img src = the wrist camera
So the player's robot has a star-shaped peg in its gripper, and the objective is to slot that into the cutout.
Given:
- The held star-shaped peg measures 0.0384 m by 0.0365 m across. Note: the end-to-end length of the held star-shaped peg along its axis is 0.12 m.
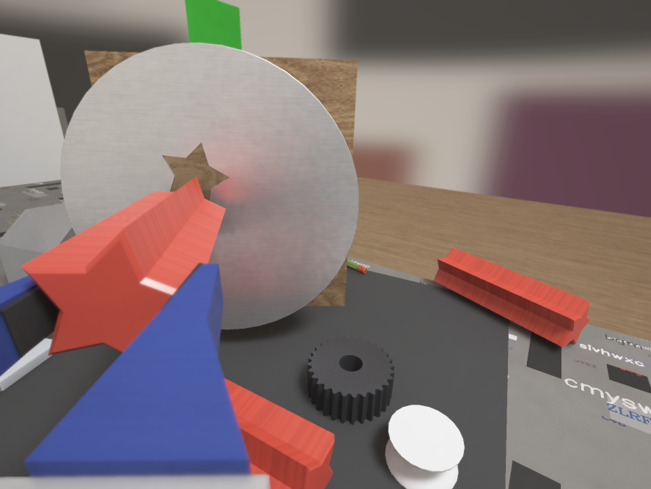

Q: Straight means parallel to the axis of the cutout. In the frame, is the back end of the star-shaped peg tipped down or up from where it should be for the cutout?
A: up

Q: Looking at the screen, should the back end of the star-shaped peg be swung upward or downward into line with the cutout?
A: downward

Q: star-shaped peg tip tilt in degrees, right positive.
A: -9.5

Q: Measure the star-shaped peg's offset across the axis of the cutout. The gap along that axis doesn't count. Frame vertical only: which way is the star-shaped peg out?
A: Toward the bottom

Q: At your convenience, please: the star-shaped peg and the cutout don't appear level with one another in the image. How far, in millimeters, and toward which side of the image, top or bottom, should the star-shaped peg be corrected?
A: Toward the top, 17.1 mm

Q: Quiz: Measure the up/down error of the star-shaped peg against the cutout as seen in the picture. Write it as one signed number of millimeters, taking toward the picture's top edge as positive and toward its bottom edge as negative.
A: -17.1 mm
